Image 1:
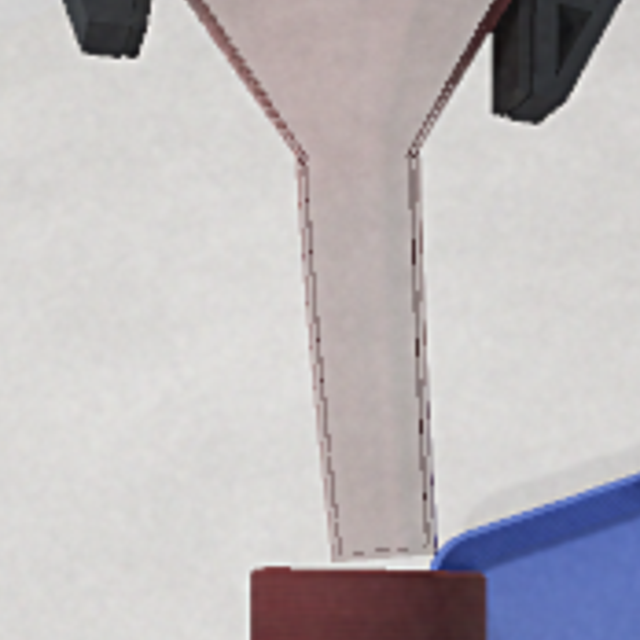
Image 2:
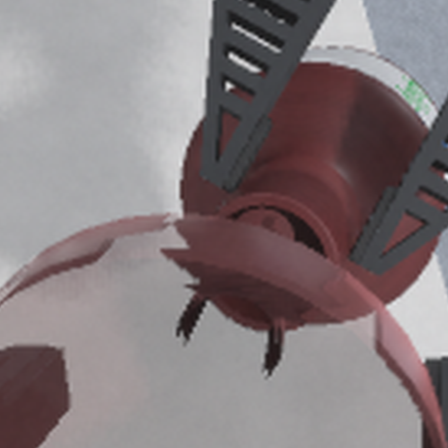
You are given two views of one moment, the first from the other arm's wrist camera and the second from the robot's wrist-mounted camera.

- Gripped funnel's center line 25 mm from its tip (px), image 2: [244, 293]

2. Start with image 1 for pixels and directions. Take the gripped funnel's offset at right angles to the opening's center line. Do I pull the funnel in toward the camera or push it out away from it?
Push it out away from the camera, 4.4 mm.

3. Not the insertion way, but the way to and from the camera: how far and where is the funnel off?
4.4 mm too close to the camera
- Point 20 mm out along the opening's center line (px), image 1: [374, 376]
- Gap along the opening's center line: 1.2 mm
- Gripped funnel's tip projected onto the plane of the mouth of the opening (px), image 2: [264, 237]
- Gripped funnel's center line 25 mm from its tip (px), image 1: [365, 306]
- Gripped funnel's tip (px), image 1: [385, 558]

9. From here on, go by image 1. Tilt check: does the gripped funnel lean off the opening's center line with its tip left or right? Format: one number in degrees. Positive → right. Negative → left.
6

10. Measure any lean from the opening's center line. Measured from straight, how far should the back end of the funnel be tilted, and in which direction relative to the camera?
2°, away from the camera

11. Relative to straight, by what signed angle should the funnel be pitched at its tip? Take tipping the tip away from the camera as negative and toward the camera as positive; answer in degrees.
+2°
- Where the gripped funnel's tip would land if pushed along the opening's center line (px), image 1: [384, 570]
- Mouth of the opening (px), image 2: [266, 265]
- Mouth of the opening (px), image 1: [369, 571]

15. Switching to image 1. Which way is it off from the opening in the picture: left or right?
Right

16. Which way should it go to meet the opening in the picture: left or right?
Left
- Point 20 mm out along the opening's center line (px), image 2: [238, 308]
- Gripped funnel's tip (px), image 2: [262, 239]
